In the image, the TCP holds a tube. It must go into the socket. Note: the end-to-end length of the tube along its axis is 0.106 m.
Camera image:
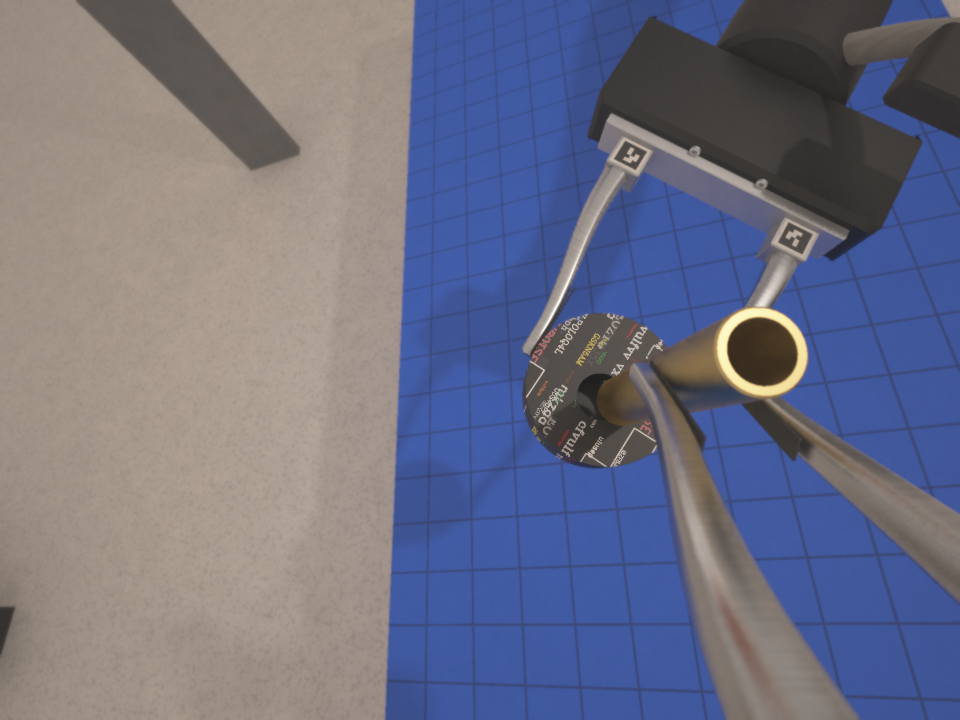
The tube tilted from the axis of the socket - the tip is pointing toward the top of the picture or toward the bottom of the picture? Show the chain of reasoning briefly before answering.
Tip at (621, 400)
50 mm back along its center line: (665, 385)
If it were straight, that would be at (659, 376)
The difference has a component of 9.1 px toward the bottom of the picture
At about 3.23 px/mm, that's 9.1 / 3.23 = 2.8 mm
Its tail end leans asin(2.8 / 50) = 3° that way, so its tip points toward the top of the picture
Answer: Up
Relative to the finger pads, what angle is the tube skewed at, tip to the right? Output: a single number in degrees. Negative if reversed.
0
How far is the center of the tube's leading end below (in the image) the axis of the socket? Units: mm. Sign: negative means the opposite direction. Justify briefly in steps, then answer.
Tip at (621, 400), socket at (600, 396)
Gap along the axis ≈ 10.7 mm
Pushed straight in, it lands at (615, 404)
Its miss has a component of 8.2 px toward the bottom of the picture
Scale that way ≈ 2.4 px/mm
Offset = 8.2 / 2.4 = 3.4 mm
Answer: +3.4
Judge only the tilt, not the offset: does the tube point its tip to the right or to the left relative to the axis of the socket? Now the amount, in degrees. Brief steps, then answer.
Tip at (621, 400)
50 mm back along its center line: (665, 385)
If it were straight, that would be at (659, 376)
The difference has a component of 6.1 px to the right
At about 3.32 px/mm, that's 6.1 / 3.32 = 1.8 mm
Its tail end leans asin(1.8 / 50) = 2° that way, so its tip points to the left
Answer: 2° left
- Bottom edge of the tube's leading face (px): (622, 425)
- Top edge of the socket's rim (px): (599, 373)
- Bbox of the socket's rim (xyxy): [576, 373, 625, 420]
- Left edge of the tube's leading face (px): (596, 401)
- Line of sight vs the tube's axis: 16°
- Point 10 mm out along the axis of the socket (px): (605, 392)
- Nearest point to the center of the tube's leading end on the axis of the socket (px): (606, 392)
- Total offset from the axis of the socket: 6.6 mm
